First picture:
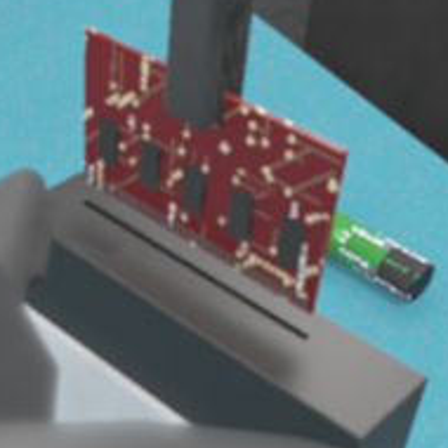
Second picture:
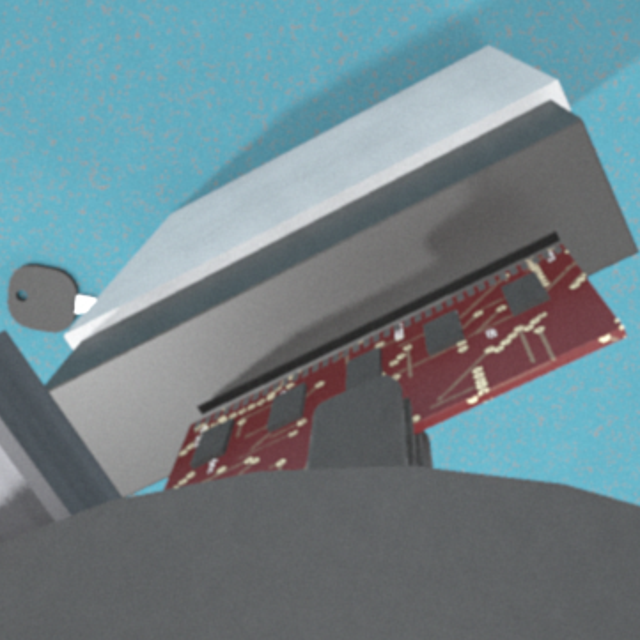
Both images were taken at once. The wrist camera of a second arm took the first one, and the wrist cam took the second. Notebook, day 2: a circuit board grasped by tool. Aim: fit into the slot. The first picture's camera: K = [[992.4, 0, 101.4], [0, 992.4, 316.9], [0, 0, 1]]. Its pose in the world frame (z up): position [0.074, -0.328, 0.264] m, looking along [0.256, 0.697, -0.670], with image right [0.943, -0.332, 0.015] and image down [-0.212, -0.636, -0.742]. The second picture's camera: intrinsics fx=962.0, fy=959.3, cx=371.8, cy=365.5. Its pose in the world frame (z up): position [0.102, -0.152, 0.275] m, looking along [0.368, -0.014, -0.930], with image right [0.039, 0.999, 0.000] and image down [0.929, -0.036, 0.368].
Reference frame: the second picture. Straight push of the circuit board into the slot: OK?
Yes. It's lined up and straight, so slide it straight in.
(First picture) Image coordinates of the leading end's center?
(190, 241)
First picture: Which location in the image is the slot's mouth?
(187, 264)
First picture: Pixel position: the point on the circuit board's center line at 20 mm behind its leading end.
(196, 172)
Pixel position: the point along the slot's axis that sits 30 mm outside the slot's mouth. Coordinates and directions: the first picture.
(197, 162)
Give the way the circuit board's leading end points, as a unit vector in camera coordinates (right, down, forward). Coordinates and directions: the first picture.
[-0.02, 0.74, 0.67]
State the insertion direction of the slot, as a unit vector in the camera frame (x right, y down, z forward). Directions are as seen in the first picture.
[-0.02, 0.74, 0.67]
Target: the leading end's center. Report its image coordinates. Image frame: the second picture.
(371, 340)
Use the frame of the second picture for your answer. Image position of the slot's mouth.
(372, 326)
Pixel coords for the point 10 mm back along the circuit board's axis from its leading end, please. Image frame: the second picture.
(371, 361)
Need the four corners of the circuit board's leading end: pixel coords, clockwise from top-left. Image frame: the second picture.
(197, 420), (553, 247), (557, 255), (202, 427)
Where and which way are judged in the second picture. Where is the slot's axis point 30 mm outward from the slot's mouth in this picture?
(372, 390)
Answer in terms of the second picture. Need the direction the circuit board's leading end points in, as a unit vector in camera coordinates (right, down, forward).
[0.00, -0.37, 0.93]
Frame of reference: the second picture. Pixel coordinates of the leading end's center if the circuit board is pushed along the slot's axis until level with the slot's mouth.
(371, 326)
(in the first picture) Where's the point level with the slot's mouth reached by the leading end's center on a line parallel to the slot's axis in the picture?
(187, 264)
